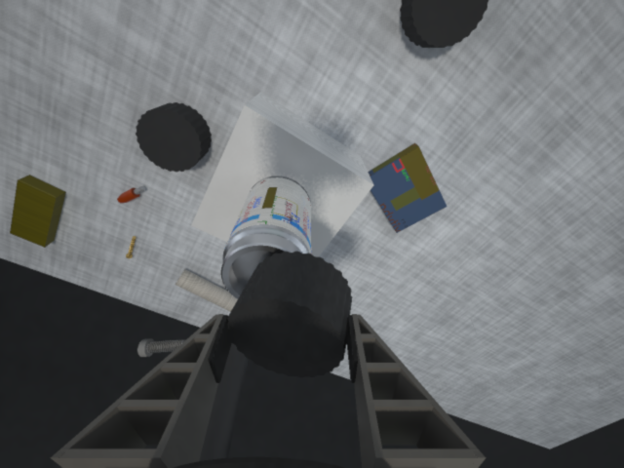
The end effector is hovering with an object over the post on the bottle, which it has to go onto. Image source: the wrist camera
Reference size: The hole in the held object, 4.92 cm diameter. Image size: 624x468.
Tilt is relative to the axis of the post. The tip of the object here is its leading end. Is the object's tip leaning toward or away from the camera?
It's leaning toward the camera.

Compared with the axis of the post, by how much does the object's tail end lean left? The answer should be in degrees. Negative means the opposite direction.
12

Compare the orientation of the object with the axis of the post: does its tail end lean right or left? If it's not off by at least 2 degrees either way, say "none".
left

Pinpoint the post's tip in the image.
(264, 279)

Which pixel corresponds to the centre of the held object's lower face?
(301, 292)

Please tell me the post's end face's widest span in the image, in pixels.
83 px

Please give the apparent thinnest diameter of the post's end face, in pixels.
62 px

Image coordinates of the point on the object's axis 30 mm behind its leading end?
(284, 340)

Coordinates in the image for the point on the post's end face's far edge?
(262, 307)

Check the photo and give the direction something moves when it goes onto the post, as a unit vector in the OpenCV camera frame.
[-0.02, -0.55, 0.84]

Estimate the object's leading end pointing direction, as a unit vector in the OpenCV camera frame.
[0.19, -0.55, 0.81]

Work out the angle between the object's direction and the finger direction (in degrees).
11 degrees

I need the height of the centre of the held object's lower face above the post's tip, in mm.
9.1 mm

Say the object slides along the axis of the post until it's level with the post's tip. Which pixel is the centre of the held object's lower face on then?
(301, 280)

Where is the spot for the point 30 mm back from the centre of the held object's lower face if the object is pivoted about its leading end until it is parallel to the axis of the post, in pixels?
(299, 340)
